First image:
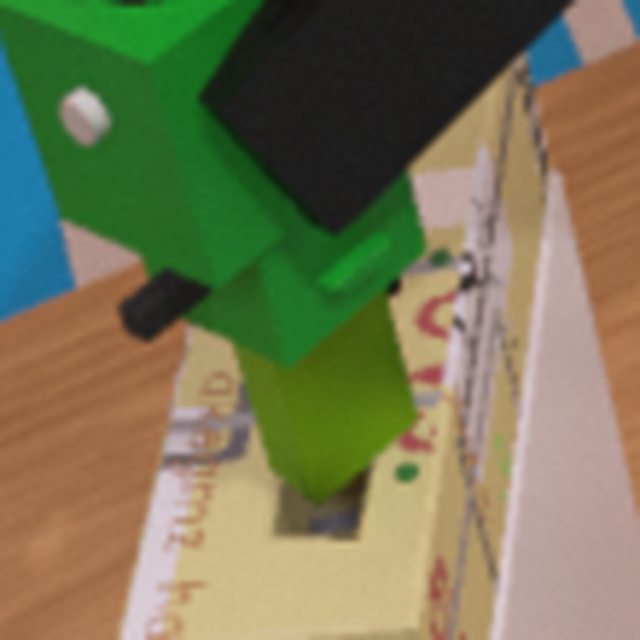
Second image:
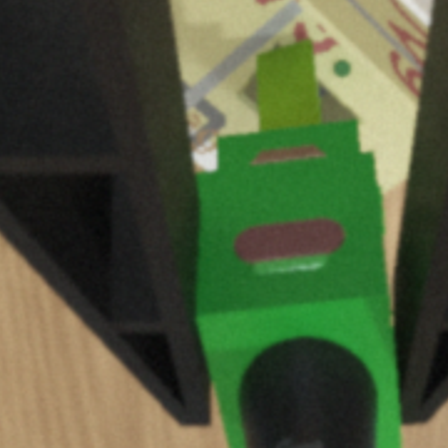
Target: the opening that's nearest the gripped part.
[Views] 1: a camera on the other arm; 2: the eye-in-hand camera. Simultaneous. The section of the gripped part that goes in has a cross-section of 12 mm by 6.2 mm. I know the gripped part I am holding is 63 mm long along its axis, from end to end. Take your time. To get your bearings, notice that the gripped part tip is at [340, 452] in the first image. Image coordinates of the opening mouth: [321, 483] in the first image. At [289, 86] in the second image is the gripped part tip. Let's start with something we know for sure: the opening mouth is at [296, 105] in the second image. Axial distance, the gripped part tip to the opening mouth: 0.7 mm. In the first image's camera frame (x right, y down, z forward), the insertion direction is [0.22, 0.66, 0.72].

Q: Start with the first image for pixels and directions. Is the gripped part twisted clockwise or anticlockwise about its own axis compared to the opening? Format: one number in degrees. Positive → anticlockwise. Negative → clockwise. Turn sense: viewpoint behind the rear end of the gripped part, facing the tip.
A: -37

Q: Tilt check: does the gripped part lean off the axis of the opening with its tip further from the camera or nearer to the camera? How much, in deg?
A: further, 1°

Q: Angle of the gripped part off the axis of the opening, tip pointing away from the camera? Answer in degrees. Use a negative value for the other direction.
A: 1

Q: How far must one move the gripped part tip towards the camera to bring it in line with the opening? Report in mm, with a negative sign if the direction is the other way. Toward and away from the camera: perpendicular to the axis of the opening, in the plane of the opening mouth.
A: 2

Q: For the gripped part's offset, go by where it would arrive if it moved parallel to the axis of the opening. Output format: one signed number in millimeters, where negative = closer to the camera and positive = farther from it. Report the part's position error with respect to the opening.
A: 2

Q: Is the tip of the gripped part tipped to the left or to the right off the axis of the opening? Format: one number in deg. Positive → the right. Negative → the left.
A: -1
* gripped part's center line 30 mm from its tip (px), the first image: [252, 136]
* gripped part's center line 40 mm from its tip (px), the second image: [305, 349]
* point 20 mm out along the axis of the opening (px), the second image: [299, 226]
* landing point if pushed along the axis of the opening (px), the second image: [289, 82]
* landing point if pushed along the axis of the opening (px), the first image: [343, 459]

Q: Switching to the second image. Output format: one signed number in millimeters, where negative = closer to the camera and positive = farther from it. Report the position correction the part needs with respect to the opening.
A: 3

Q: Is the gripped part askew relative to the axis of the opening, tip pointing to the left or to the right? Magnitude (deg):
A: left, 1°

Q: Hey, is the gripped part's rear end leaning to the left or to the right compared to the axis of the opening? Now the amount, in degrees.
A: right, 1°
